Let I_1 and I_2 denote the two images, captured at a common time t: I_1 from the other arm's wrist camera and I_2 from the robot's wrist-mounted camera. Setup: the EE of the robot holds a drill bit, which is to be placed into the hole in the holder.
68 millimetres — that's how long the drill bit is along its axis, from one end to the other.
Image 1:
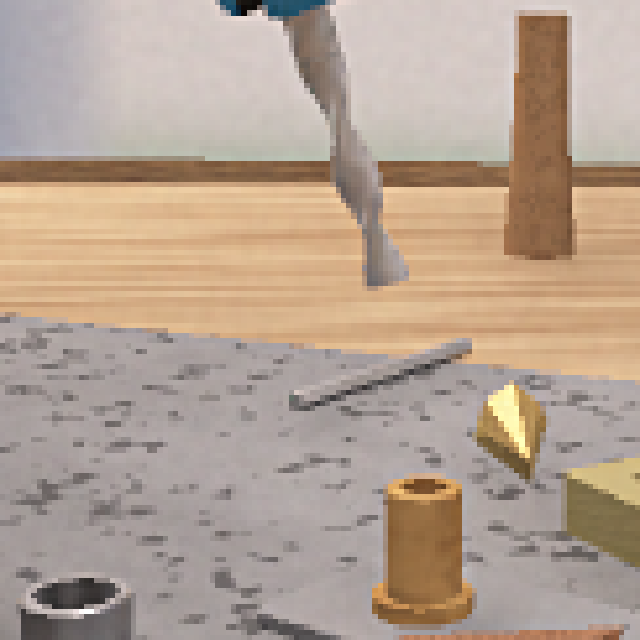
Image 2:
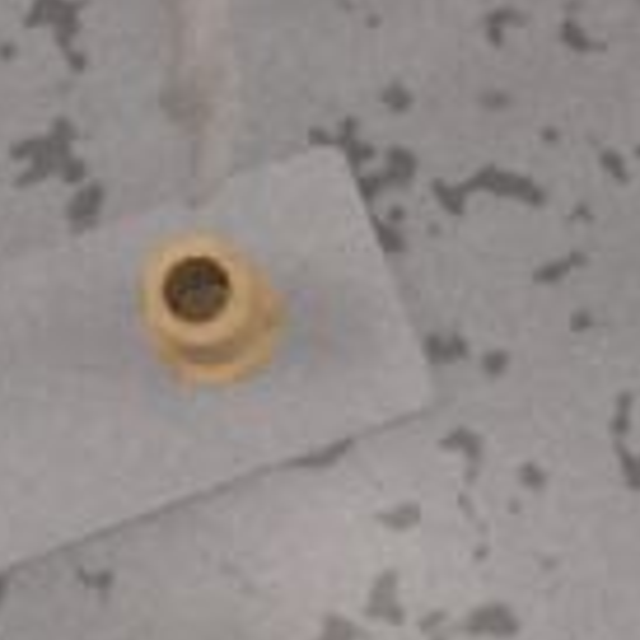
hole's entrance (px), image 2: (196, 289)
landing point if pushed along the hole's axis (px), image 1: (387, 483)
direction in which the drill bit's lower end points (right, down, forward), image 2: [-0.03, 0.46, 0.89]
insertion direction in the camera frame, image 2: [0.00, 0.17, 0.99]
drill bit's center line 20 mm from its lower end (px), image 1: (352, 164)
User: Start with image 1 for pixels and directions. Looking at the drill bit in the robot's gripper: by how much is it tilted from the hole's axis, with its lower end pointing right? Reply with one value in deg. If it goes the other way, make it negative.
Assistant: +16
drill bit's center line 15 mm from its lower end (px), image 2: (198, 78)
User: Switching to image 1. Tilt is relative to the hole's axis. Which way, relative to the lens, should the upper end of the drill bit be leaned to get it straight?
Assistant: Away from the lens
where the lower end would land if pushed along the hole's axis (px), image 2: (238, 253)
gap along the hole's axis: 33 mm
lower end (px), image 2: (209, 177)
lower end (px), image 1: (388, 282)
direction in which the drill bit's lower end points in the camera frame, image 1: [0.21, 0.91, 0.37]
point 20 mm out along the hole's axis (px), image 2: (174, 252)
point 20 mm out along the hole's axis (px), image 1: (425, 366)
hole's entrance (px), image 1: (424, 486)
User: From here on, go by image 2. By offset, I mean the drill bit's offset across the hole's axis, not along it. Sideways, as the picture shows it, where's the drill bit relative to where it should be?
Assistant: Too far right
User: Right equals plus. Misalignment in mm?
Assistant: 5 mm
